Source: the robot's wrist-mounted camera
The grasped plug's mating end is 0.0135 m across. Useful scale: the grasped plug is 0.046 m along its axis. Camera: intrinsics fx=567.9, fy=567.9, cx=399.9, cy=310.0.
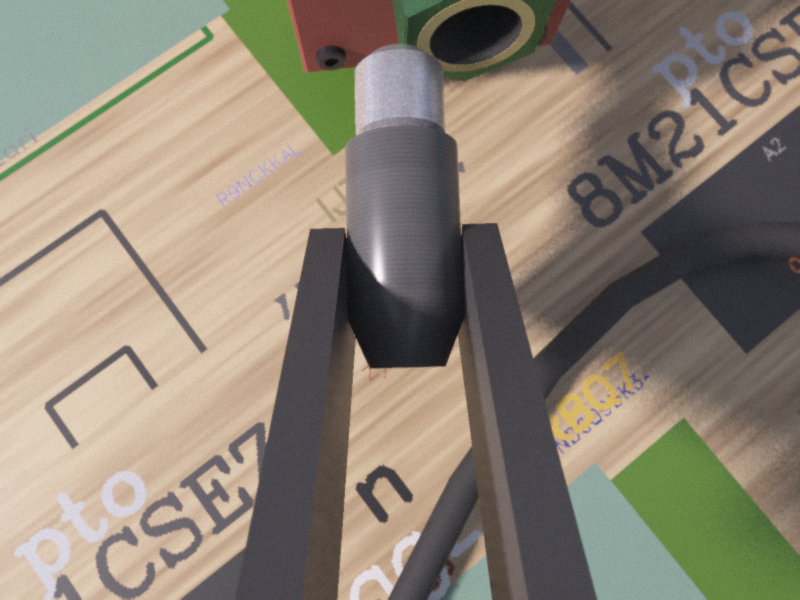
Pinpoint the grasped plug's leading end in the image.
(398, 61)

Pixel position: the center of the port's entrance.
(475, 36)

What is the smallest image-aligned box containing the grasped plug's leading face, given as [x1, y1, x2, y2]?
[367, 44, 429, 77]

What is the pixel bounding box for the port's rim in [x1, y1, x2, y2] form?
[429, 4, 522, 64]

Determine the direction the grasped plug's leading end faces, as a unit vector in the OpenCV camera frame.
[-0.03, -0.99, 0.11]

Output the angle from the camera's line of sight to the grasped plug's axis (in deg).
60

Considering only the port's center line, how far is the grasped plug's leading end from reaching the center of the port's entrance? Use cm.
0.17 cm

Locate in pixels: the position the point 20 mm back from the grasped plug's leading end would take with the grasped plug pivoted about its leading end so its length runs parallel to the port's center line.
(417, 185)

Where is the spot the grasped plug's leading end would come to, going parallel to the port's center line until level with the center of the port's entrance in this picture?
(397, 51)

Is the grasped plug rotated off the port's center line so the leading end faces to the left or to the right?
right

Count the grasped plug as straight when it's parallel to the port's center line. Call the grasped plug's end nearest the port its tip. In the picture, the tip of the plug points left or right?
right

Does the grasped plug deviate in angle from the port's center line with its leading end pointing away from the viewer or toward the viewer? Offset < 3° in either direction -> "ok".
ok
